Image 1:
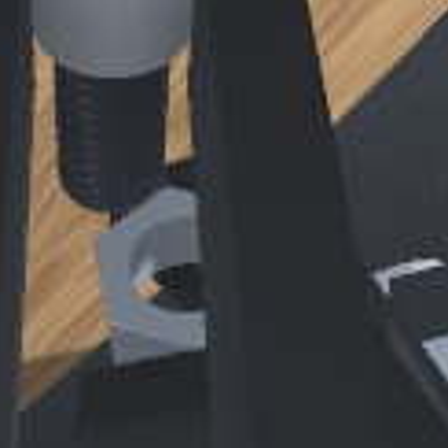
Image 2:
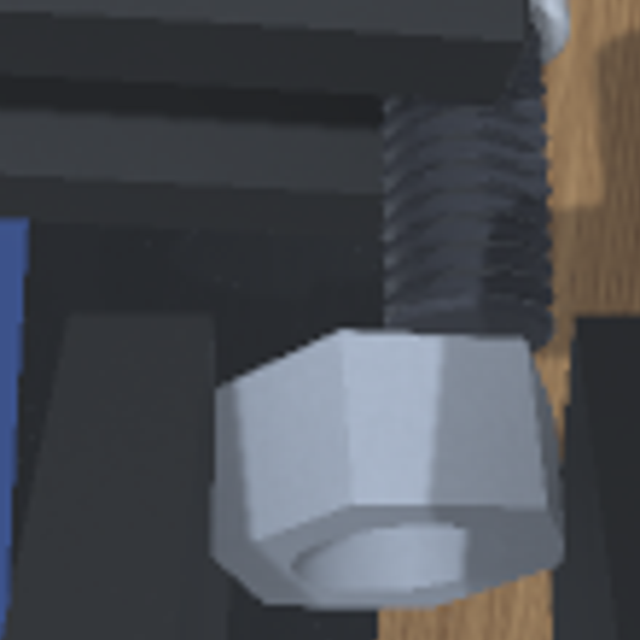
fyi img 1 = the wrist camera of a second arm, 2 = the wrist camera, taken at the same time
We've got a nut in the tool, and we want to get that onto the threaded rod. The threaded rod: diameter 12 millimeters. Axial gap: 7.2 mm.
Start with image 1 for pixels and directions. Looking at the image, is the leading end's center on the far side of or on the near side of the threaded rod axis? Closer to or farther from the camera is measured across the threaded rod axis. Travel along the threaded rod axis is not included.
near side
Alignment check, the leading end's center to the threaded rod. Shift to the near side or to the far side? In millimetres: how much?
far side, 6.5 mm
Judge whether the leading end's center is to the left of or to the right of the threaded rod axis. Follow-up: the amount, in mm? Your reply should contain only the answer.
right, 8.7 mm
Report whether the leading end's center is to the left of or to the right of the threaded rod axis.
right
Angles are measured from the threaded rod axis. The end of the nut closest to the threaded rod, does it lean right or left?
It leans left.
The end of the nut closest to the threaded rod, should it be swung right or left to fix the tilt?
It should be swung right.
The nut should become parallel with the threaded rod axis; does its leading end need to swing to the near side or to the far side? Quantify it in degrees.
far side, 4°
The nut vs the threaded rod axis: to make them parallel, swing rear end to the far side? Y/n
no
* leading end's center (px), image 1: (185, 263)
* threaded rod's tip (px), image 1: (110, 174)
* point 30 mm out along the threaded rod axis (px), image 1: (109, 321)
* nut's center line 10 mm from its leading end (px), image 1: (187, 307)
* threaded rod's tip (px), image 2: (469, 337)
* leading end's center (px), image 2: (384, 398)
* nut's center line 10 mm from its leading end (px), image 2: (398, 557)
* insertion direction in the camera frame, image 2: [0.01, -0.92, 0.39]
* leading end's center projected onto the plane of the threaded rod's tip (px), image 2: (383, 287)
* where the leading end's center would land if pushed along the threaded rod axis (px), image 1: (189, 224)
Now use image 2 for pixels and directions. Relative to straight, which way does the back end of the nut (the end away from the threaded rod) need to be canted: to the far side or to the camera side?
Far side
